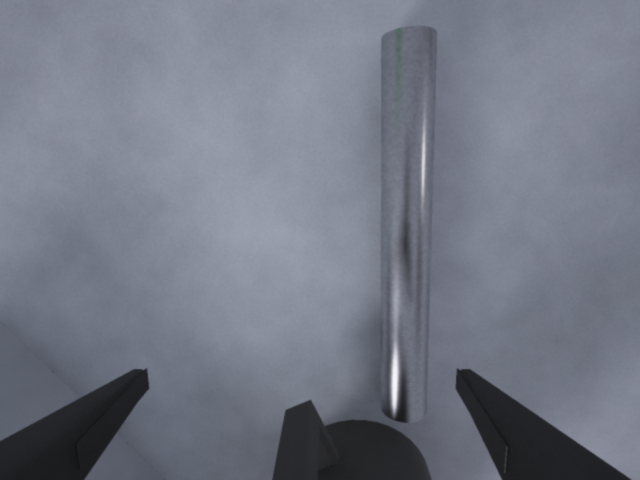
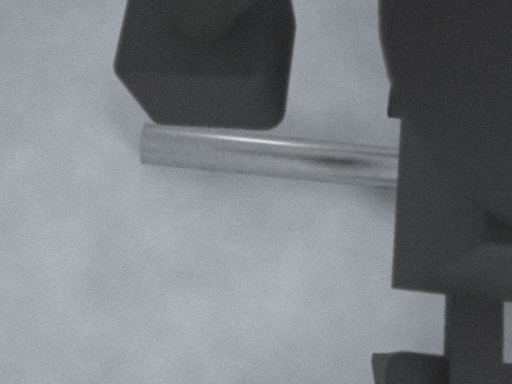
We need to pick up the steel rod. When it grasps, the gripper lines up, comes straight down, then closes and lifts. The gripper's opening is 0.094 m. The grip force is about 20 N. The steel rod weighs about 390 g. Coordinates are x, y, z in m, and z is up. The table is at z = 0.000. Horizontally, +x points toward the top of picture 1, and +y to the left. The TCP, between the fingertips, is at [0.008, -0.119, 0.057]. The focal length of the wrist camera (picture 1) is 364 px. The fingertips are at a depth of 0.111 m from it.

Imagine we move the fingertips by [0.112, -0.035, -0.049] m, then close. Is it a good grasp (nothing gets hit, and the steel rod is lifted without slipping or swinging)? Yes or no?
No

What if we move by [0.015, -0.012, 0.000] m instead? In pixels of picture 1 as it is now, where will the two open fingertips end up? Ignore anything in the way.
[185, 333] and [502, 332]

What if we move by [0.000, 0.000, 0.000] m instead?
[147, 378] and [454, 378]
